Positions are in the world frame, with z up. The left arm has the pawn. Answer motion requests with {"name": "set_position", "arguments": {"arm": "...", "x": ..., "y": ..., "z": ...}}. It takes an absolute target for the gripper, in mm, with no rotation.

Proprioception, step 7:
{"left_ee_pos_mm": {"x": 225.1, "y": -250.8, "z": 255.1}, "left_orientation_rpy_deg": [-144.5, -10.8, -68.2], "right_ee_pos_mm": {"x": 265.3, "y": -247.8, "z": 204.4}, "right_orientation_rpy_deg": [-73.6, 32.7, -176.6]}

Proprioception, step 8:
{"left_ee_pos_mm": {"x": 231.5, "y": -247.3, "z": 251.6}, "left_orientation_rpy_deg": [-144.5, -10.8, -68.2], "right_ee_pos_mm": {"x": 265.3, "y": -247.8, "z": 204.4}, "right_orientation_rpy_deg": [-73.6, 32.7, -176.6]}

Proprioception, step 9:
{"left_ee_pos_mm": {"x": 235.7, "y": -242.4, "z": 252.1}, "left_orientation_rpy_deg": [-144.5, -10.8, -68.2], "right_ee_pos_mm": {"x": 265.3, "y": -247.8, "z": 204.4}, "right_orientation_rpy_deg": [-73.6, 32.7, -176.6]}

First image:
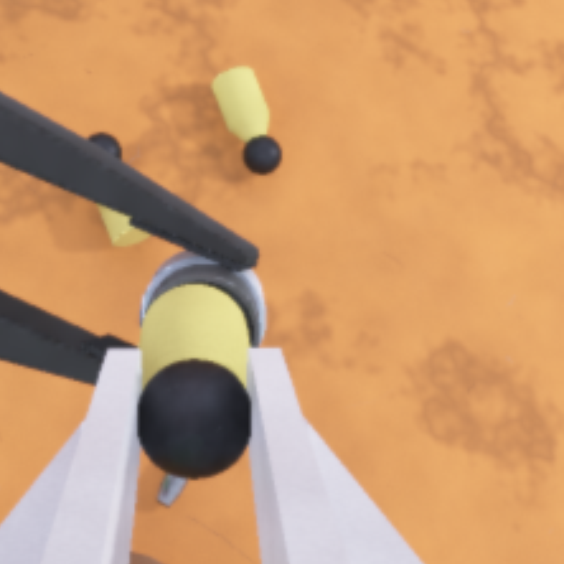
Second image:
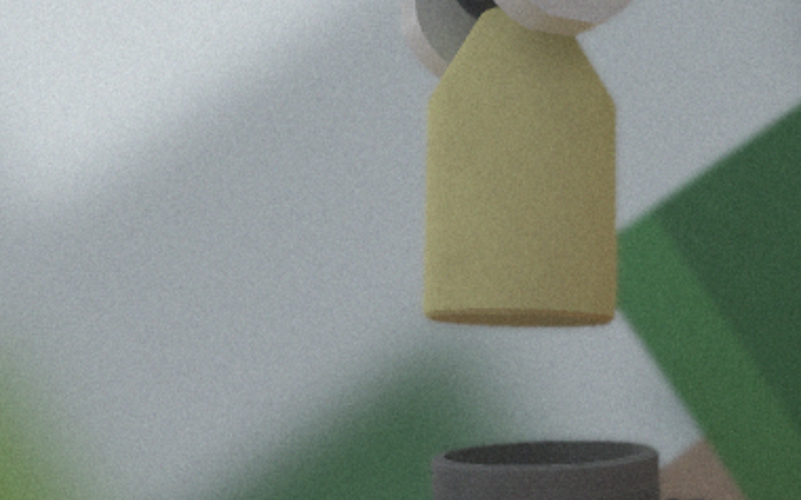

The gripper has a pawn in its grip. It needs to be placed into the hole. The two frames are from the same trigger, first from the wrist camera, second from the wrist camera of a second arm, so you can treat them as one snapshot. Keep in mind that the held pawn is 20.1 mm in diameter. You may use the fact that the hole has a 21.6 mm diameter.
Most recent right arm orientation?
[-73.6, 32.7, -176.6]

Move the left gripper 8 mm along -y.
{"name": "set_position", "arguments": {"arm": "left", "x": 235.7, "y": -250.4, "z": 252.1}}
